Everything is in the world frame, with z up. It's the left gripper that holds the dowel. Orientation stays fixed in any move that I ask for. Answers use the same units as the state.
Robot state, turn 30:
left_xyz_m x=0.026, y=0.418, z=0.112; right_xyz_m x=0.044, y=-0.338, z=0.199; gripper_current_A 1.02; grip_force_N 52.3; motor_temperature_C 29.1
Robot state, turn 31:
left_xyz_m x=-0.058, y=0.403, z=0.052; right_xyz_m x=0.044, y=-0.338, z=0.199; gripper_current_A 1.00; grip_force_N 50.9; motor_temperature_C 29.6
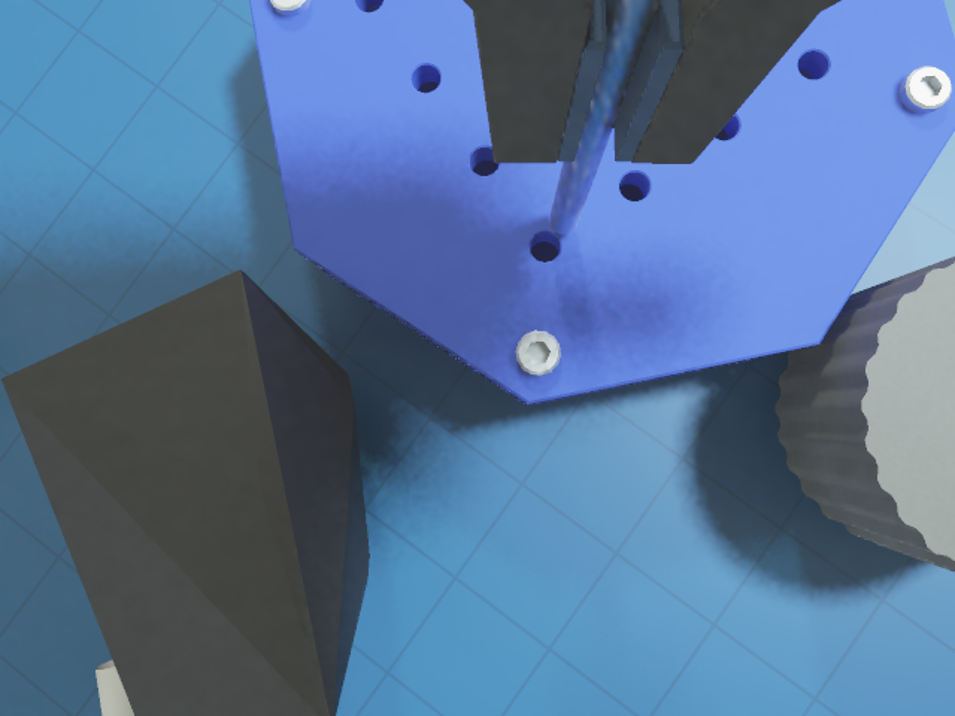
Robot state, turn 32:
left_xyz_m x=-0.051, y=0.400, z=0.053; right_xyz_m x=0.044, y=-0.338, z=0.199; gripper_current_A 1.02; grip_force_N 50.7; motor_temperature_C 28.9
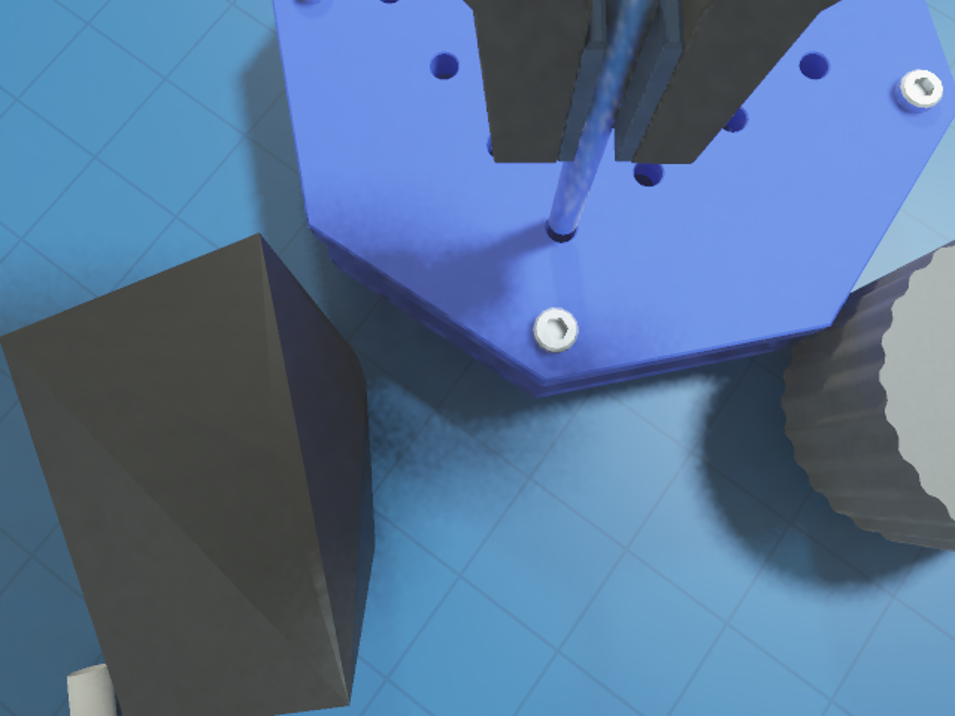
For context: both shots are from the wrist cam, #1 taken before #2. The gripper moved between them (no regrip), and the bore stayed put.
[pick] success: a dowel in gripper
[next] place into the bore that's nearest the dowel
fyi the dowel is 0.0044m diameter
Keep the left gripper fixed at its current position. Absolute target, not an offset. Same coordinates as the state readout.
x=-0.051, y=0.400, z=0.053
